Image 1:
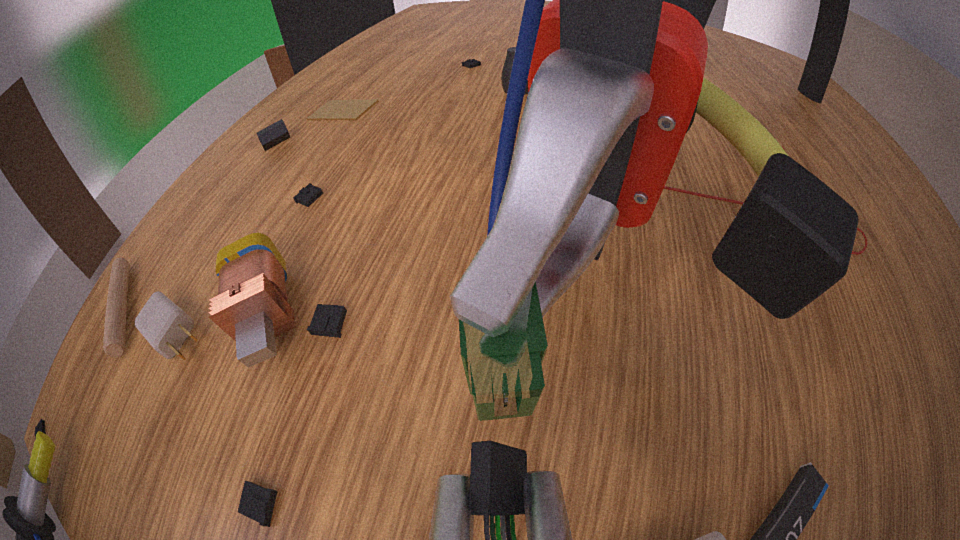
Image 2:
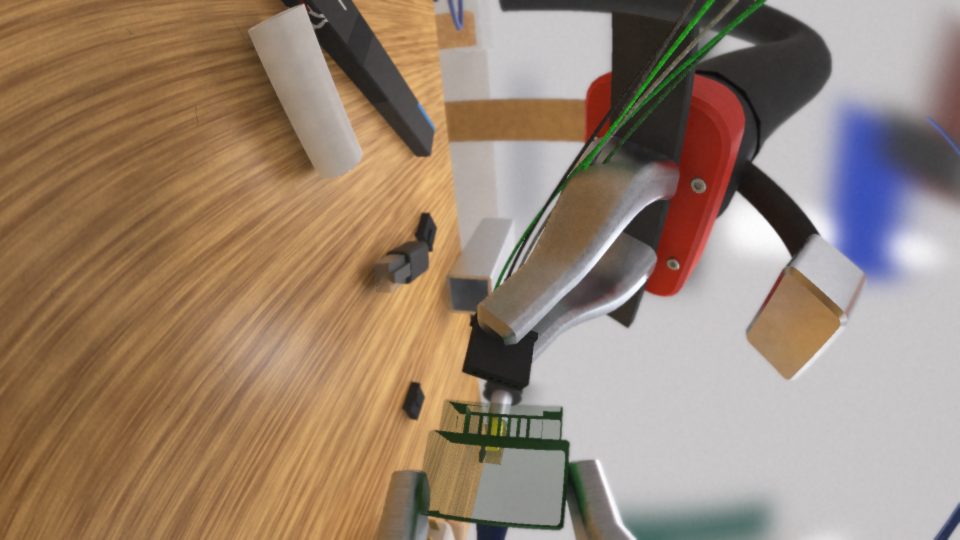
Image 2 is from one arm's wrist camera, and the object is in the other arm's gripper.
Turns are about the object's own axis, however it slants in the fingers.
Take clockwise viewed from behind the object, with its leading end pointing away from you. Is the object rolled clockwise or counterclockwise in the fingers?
counterclockwise
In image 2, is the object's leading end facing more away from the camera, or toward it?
toward
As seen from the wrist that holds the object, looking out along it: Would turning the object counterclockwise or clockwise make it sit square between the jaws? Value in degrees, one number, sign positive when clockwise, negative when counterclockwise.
31
